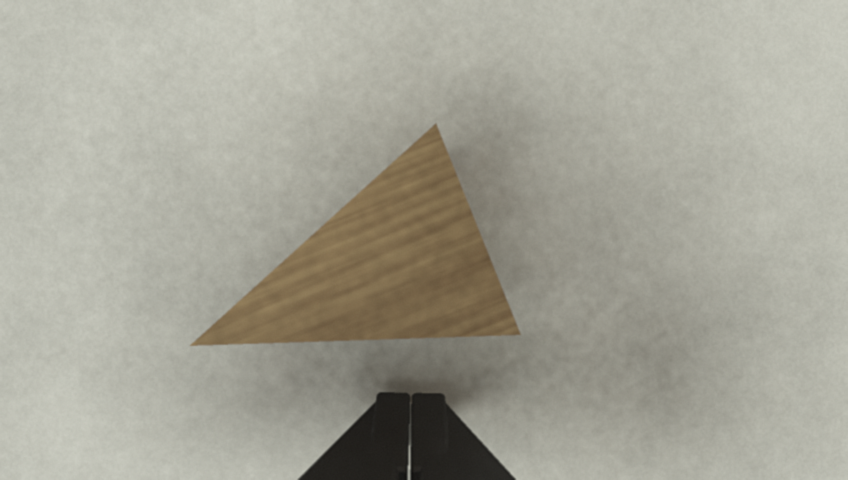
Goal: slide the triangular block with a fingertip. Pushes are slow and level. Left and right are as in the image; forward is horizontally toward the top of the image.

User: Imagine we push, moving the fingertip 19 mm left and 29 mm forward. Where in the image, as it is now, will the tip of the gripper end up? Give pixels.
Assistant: [313, 268]

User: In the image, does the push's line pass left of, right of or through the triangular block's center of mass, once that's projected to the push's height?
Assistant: Left of it

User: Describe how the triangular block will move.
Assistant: It slides, and turns clockwise by about 30° (seen from above).
